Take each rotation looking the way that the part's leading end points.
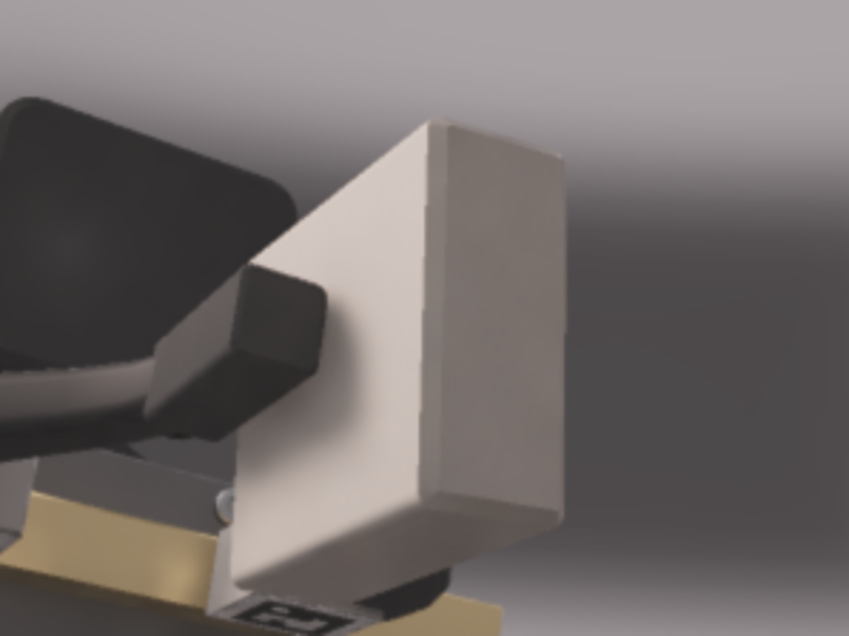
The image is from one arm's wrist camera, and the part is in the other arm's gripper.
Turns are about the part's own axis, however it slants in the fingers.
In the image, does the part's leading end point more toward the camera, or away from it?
toward

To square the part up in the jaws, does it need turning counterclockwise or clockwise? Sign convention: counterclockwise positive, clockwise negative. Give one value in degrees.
6.1
